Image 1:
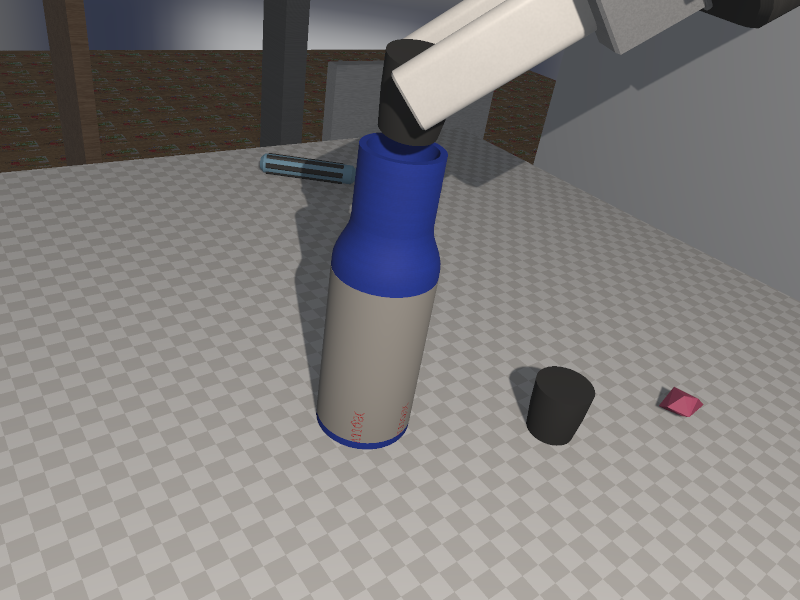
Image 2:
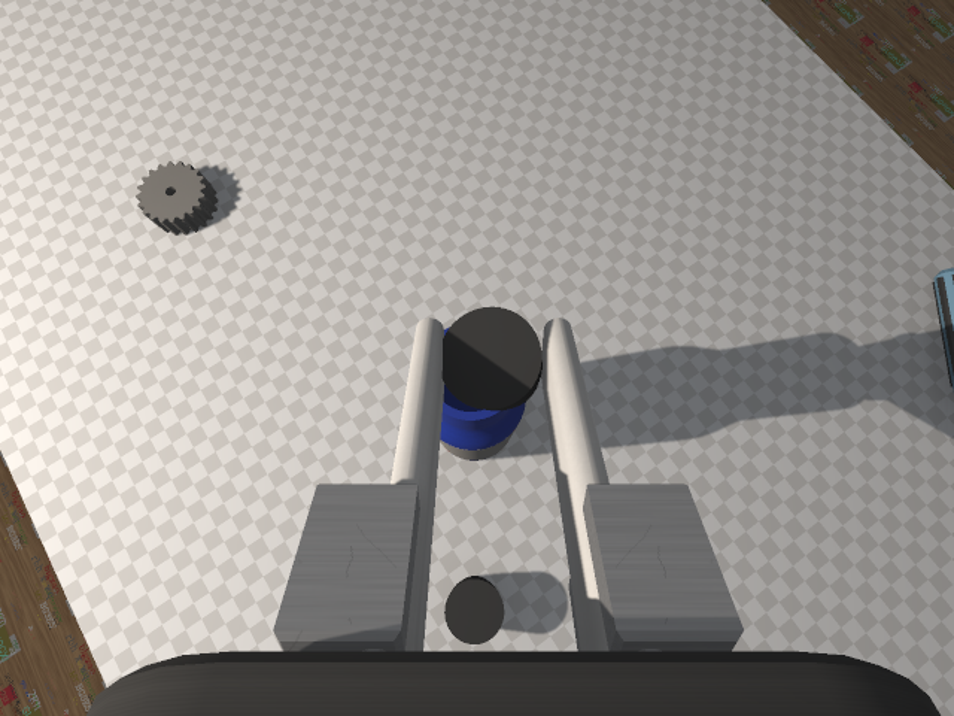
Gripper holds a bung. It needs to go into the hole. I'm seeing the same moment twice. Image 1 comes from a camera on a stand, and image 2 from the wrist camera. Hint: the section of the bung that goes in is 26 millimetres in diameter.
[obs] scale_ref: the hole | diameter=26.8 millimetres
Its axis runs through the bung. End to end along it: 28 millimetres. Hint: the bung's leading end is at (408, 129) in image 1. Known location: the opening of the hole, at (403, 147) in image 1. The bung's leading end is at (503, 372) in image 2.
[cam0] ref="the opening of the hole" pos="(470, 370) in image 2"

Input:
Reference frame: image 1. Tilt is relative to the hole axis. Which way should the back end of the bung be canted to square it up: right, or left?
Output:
It should be canted left.

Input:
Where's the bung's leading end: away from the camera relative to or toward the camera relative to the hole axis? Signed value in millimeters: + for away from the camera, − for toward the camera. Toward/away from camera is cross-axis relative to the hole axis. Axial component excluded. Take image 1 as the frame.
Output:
10.4

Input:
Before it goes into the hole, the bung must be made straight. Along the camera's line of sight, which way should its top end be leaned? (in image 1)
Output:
Away from the camera

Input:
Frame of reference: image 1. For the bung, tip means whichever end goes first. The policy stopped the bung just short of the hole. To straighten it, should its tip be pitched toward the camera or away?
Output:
Its tip should be pitched toward the camera.
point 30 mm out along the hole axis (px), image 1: (417, 60)
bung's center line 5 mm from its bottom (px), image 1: (411, 117)
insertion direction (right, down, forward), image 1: [-0.14, 0.83, 0.54]
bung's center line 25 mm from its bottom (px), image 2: (490, 359)
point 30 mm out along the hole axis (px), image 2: (469, 345)
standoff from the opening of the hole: 3.5 mm
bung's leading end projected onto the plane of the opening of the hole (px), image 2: (503, 375)
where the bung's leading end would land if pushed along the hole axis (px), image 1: (406, 138)
